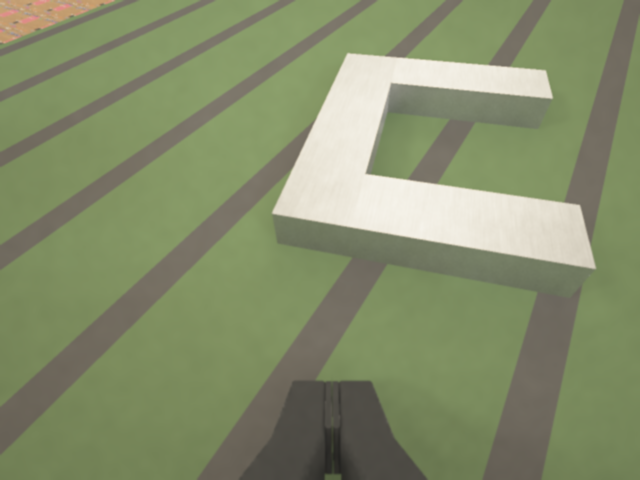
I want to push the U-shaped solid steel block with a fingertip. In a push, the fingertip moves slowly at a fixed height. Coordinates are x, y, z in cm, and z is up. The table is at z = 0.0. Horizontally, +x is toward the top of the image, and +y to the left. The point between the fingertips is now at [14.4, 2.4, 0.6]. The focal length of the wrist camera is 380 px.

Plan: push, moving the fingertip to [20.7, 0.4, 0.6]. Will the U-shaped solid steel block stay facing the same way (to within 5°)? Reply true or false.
true
